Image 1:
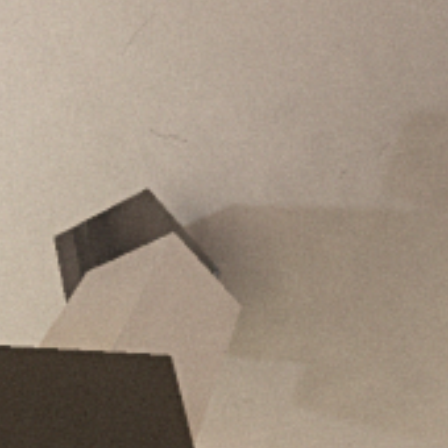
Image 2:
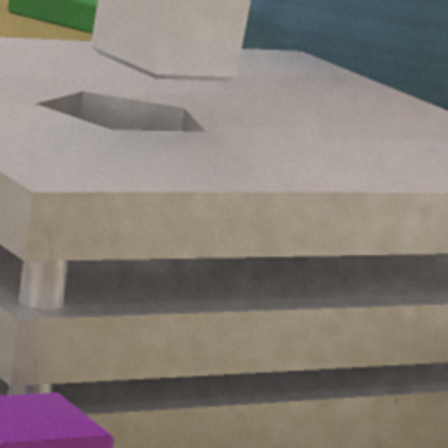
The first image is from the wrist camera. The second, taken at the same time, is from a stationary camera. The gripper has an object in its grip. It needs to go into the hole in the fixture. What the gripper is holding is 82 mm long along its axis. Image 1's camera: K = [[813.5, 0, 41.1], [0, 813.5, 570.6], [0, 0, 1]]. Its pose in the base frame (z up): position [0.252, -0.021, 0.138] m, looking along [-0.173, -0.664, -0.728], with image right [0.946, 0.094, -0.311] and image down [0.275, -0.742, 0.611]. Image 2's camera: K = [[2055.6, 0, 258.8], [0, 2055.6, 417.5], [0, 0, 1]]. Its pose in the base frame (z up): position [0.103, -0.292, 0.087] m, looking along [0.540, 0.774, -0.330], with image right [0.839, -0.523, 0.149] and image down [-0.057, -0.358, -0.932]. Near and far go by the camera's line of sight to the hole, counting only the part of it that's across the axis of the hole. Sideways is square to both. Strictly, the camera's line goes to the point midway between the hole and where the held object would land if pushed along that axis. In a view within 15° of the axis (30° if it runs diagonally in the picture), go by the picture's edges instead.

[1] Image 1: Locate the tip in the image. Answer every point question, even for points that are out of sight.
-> [160, 309]
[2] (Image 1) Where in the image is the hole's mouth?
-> [131, 282]
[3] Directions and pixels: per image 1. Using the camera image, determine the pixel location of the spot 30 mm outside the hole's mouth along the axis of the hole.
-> [64, 385]
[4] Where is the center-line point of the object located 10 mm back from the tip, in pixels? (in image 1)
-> [140, 349]
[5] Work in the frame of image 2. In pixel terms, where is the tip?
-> [165, 62]
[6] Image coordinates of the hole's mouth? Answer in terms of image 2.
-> [124, 112]
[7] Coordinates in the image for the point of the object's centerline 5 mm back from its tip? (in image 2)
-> [171, 25]
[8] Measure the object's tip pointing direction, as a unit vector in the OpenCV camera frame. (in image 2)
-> [-0.19, 0.90, 0.40]
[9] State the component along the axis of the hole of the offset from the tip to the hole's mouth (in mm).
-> 6.7 mm
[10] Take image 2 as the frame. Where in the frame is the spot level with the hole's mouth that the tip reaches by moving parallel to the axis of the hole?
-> [158, 113]
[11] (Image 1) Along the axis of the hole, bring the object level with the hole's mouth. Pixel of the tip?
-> [170, 289]
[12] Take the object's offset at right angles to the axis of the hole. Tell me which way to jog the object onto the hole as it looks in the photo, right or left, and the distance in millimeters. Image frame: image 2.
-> Left, 4.4 millimeters
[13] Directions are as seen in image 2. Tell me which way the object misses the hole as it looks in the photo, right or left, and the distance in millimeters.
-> Right, 4.4 millimeters
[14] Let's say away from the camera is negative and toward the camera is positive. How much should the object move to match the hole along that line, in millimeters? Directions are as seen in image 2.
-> +2.8 mm
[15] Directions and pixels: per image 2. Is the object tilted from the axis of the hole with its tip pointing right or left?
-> left
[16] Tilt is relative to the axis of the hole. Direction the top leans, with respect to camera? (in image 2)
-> Toward the camera.
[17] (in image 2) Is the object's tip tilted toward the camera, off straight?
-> No.
